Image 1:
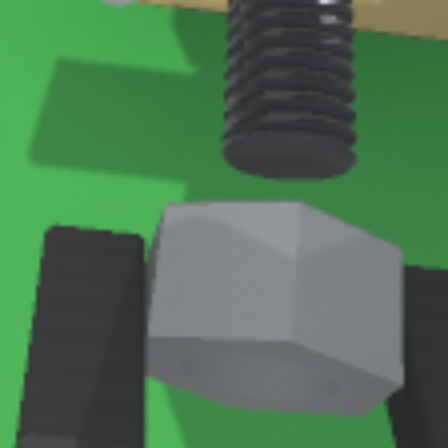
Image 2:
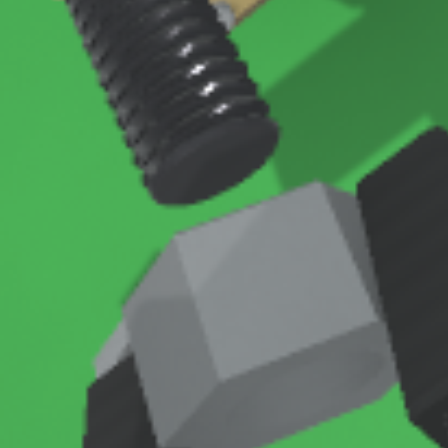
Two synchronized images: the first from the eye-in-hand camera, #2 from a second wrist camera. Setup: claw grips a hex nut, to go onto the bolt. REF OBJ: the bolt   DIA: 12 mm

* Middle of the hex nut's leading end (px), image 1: (269,245)
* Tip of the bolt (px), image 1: (289,162)
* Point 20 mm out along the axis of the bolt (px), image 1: (287,428)
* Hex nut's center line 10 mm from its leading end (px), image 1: (260,375)
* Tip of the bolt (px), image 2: (217,167)
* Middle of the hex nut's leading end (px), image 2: (256,254)
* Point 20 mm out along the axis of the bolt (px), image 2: (343,425)
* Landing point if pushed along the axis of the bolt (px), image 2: (220,178)
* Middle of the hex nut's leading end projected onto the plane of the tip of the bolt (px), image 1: (271,167)

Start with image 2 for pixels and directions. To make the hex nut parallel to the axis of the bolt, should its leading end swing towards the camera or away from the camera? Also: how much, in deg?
3 deg towards

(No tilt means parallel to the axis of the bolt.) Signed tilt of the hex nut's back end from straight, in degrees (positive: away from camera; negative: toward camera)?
-3°

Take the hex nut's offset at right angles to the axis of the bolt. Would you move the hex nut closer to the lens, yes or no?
Yes

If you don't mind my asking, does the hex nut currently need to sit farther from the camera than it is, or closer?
closer

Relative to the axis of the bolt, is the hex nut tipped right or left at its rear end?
Left

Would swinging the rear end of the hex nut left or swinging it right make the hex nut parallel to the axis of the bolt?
Right

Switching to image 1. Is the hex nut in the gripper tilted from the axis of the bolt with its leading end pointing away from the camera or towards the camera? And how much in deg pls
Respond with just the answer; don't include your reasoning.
6 deg away

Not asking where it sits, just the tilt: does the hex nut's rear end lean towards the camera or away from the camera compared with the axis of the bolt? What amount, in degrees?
6 deg towards
